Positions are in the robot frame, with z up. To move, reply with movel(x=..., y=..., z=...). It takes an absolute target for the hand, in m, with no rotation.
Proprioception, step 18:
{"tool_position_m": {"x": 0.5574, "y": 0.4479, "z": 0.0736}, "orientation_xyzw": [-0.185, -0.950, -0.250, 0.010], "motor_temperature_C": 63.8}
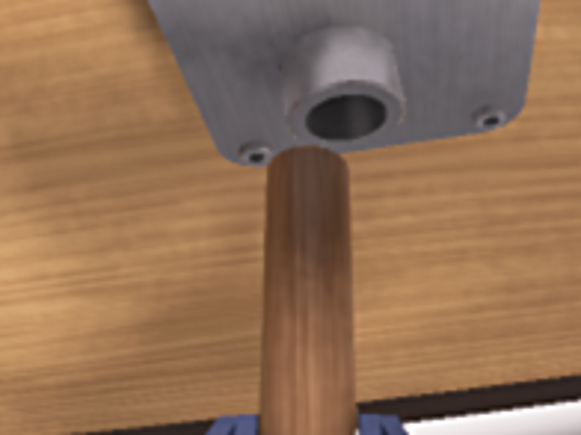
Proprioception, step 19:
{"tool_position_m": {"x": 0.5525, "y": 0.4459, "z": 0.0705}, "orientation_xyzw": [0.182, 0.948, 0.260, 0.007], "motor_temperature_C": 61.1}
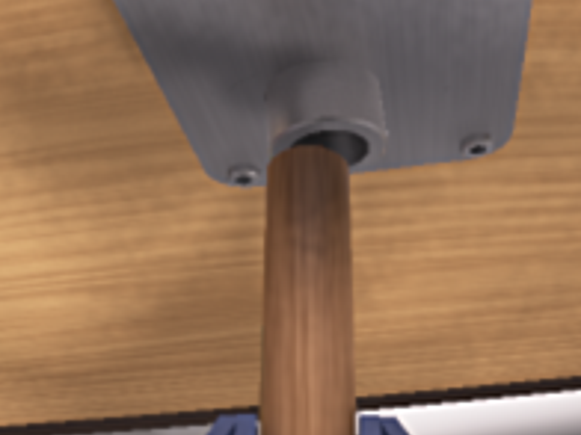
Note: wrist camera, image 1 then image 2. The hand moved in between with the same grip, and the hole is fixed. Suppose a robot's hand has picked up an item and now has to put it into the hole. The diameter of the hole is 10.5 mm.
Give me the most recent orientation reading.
[0.182, 0.948, 0.260, 0.007]
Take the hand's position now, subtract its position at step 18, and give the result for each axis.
{"x": -0.0049, "y": -0.0020, "z": -0.0031}
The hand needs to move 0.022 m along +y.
movel(x=0.5525, y=0.4679, z=0.0705)
